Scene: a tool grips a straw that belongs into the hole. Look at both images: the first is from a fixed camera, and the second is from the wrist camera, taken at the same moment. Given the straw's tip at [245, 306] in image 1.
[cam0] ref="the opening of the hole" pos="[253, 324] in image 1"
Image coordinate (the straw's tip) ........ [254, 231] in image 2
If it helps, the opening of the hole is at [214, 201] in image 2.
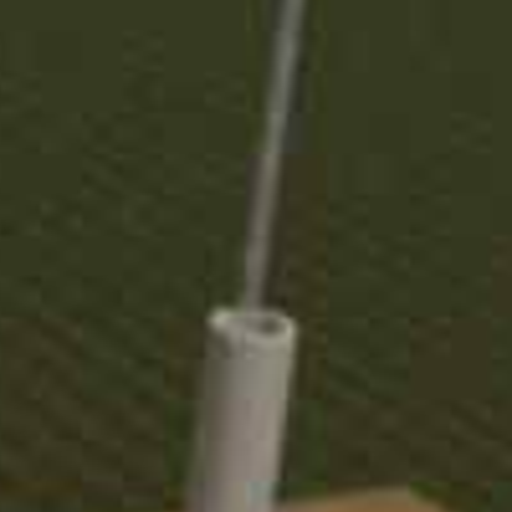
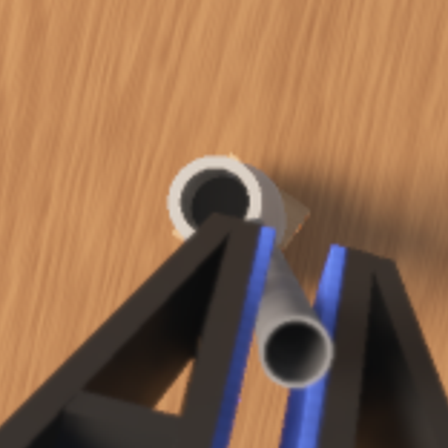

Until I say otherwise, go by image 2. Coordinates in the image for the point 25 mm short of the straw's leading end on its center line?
[256, 238]

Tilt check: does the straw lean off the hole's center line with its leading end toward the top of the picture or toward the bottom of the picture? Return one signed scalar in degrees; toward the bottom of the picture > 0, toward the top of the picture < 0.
-3

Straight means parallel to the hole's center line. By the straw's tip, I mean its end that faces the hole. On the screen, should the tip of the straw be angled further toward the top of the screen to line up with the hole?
No

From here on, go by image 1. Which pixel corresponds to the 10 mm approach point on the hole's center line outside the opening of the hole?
[261, 266]

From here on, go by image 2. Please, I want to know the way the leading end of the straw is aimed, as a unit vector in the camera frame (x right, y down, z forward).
[-0.16, 0.03, 0.99]

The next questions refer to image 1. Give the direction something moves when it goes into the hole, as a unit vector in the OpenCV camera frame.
[-0.12, 0.99, 0.10]

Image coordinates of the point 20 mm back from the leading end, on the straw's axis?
[262, 189]

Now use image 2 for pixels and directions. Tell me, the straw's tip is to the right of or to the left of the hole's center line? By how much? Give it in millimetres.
6.0 mm right

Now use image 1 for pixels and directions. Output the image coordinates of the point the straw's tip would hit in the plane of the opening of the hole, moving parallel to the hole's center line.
[244, 308]

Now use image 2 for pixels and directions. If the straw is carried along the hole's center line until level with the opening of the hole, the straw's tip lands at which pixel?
[254, 231]

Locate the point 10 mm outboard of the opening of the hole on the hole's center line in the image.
[211, 199]

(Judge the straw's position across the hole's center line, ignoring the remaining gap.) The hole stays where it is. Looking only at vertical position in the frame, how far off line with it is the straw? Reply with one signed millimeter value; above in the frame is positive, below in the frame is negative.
-4.5 mm

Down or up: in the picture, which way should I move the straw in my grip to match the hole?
up

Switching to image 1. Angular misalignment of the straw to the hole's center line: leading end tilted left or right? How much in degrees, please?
0°

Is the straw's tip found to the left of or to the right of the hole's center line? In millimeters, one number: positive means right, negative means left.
-1.8

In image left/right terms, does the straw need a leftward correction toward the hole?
No
